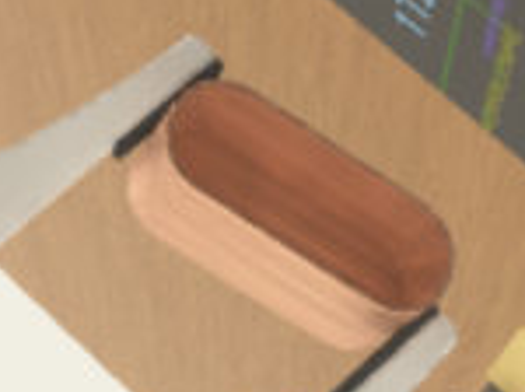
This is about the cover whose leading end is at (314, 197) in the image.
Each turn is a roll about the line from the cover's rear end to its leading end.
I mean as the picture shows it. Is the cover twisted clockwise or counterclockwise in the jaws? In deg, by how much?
18 degrees counterclockwise

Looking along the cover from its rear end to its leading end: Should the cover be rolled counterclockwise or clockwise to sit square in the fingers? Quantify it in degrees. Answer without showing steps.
18 degrees counterclockwise

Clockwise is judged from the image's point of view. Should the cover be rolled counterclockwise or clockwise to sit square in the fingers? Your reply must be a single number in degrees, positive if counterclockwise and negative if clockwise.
-18
